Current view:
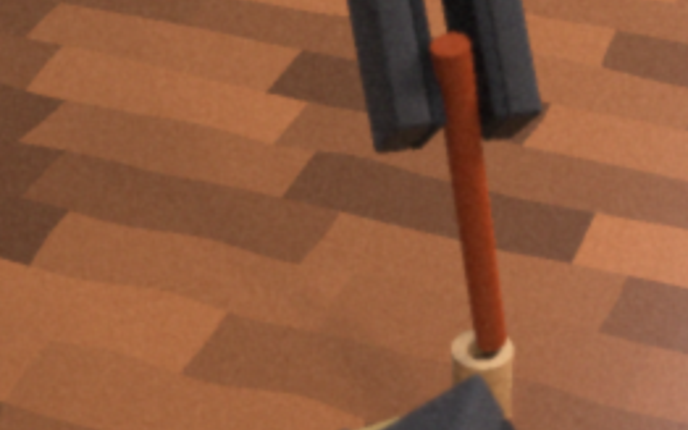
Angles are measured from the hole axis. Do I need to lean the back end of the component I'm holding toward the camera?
No.
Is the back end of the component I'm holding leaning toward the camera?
Yes.
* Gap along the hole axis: 0.0050 m
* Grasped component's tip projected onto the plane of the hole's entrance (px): [490, 360]
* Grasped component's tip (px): [490, 339]
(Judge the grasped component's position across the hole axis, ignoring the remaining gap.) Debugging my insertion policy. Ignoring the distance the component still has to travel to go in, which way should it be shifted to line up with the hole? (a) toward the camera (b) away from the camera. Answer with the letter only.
b
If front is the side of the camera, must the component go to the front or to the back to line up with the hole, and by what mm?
To the back, 3.2 mm.
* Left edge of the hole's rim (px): [465, 347]
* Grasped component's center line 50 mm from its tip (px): [461, 124]
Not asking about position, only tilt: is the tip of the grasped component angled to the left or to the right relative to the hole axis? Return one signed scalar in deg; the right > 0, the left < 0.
+7
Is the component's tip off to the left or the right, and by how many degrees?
The right, 7°
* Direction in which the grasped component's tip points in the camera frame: [0.08, 0.64, 0.76]
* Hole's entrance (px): [482, 348]
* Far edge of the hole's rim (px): [482, 337]
